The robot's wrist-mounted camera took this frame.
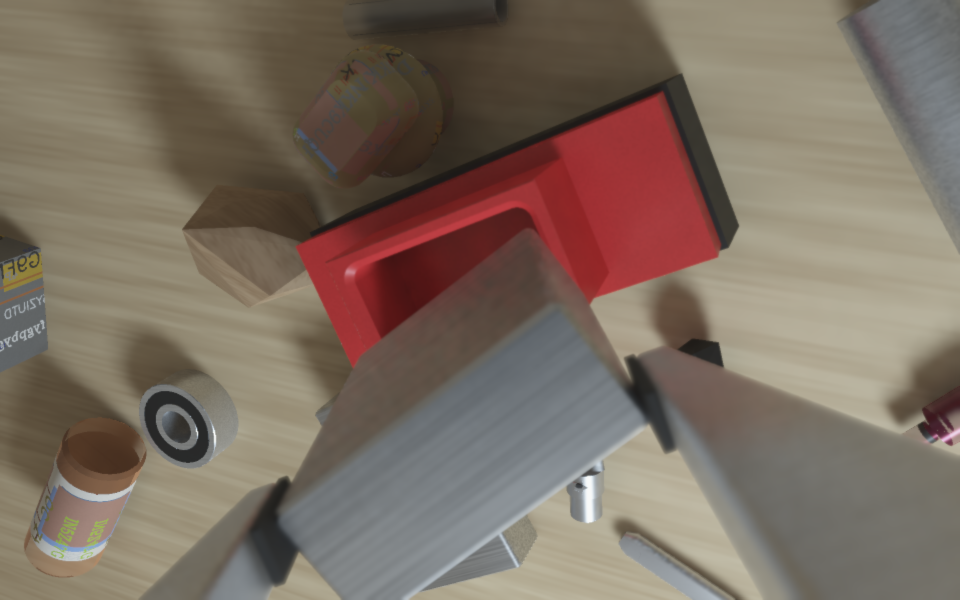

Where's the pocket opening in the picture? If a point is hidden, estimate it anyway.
(450, 284)
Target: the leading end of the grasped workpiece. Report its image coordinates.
(470, 329)
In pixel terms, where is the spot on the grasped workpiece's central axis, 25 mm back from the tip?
(468, 358)
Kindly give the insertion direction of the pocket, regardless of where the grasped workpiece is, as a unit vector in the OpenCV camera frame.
[0.30, -0.31, 0.90]
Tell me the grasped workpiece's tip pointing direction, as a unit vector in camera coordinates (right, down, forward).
[0.01, -0.20, 0.98]
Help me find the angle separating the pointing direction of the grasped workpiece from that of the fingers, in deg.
0 deg
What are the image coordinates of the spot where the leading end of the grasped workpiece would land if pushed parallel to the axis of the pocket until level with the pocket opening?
(506, 290)
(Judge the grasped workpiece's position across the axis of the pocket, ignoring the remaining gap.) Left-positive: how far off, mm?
-15.5 mm
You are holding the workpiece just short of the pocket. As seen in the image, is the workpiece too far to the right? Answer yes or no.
Yes
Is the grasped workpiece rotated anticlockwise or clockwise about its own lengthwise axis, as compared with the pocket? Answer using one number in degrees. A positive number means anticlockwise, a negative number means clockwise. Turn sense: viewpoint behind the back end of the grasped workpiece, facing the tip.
+15
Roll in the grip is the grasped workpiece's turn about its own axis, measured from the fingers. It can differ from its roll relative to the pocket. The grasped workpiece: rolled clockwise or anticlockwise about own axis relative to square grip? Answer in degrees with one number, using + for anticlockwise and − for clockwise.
+18
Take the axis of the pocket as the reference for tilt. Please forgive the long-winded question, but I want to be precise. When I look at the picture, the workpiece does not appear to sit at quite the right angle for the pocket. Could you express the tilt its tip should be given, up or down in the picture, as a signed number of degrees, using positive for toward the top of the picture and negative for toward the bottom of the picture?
+7°
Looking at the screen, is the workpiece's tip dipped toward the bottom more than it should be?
Yes
